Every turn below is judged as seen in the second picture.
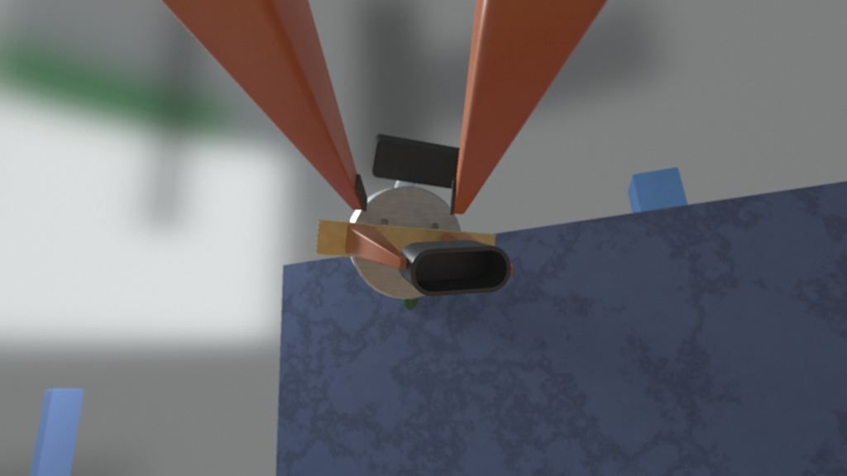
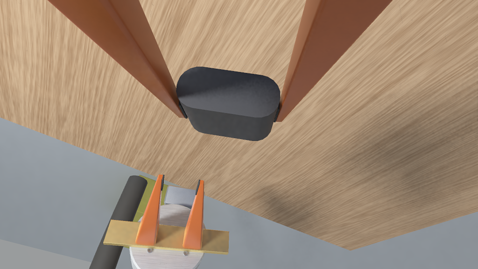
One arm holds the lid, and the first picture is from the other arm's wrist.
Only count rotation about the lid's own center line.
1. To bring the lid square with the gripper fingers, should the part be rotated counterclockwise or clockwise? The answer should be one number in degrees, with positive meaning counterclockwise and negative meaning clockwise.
+6.9

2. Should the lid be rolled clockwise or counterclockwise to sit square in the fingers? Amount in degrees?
Counterclockwise, 6.9°

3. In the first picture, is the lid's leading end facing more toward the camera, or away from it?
Toward
